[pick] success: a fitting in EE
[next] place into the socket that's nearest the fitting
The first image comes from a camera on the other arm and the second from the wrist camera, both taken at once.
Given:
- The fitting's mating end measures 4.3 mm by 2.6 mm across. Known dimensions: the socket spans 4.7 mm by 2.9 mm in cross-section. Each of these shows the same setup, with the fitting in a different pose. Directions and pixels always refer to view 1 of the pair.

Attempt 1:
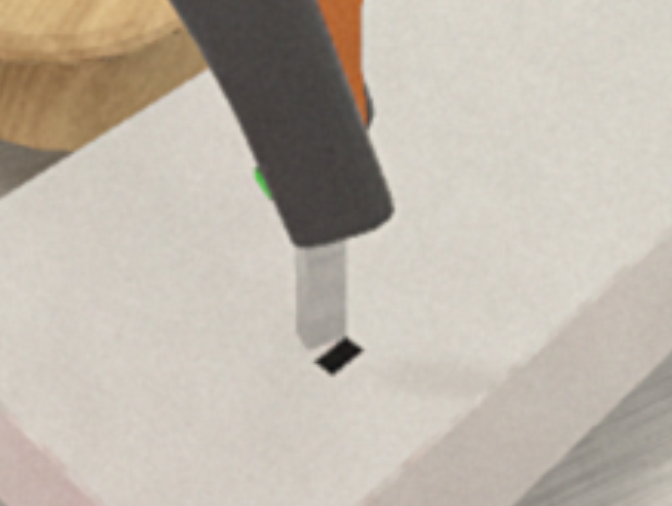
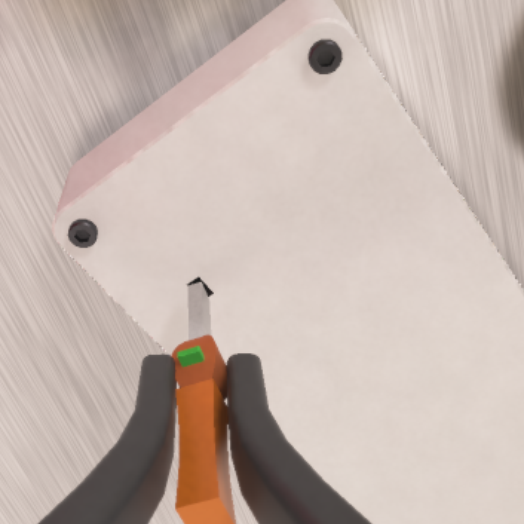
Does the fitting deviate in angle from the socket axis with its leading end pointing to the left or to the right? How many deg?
Left, 4 degrees

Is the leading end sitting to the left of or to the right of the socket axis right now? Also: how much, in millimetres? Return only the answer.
Left, 2 mm

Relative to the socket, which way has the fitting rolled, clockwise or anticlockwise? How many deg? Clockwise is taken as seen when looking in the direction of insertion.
Clockwise, 17 degrees

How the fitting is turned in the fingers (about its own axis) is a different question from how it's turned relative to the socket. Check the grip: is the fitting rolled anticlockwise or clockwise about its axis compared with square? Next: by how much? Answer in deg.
Anticlockwise, 20 degrees

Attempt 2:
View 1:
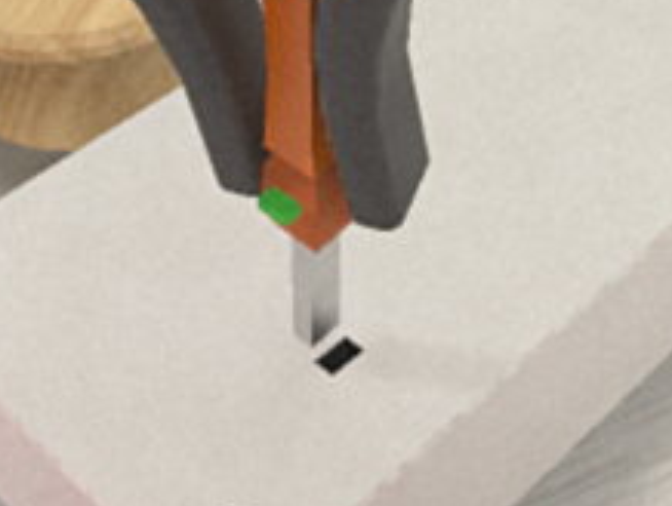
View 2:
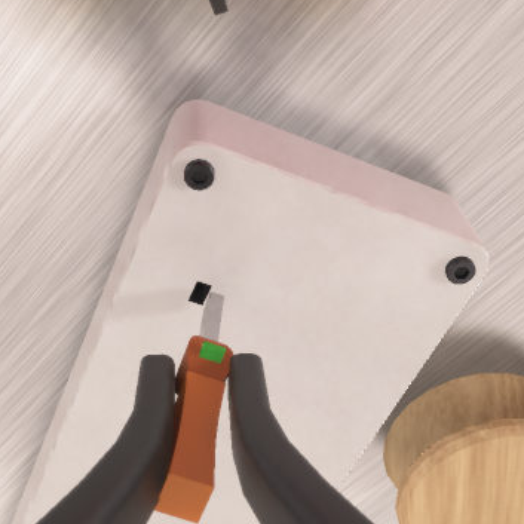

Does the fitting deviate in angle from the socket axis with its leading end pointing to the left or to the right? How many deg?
Left, 4 degrees

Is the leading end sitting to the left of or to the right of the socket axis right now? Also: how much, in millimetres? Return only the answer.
Left, 2 mm

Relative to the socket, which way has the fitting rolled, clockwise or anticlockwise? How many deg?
Anticlockwise, 4 degrees

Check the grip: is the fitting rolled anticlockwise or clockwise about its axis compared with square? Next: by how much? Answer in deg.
Clockwise, 19 degrees
